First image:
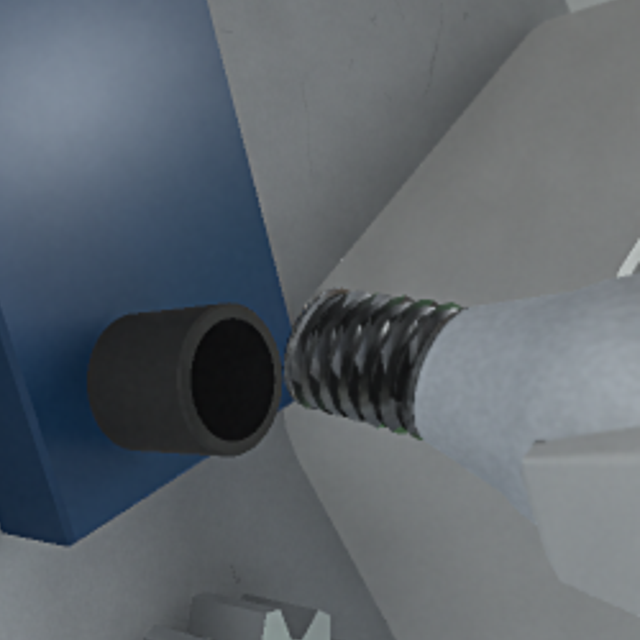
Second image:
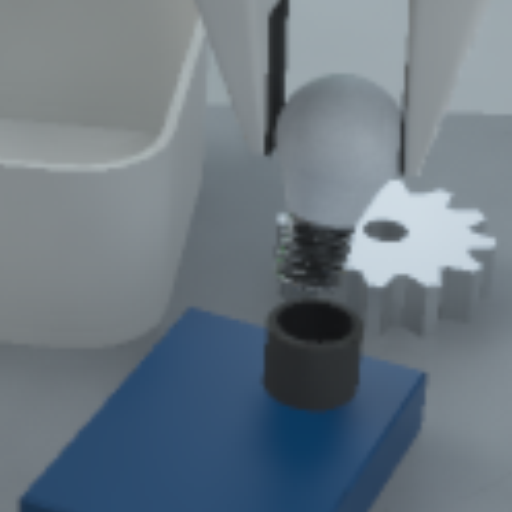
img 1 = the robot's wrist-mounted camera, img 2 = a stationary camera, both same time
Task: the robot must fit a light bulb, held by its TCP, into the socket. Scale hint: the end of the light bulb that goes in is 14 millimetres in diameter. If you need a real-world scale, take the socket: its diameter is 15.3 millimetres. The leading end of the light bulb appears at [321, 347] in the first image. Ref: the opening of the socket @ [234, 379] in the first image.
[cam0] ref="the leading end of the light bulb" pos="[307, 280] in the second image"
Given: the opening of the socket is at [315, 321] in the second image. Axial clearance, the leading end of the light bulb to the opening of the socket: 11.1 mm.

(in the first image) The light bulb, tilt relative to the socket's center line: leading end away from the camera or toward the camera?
Toward
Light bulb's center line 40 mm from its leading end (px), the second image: [352, 85]
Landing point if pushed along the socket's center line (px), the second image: [303, 327]
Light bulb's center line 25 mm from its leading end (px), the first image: [594, 405]
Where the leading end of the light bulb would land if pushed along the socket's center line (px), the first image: [233, 352]
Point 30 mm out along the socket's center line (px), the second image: [325, 190]

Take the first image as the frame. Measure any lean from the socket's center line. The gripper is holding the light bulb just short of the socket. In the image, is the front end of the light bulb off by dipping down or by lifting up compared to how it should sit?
up

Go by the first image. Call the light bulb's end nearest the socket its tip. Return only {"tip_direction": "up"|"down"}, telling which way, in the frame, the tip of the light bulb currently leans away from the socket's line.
{"tip_direction": "up"}
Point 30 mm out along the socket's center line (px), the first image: [519, 373]
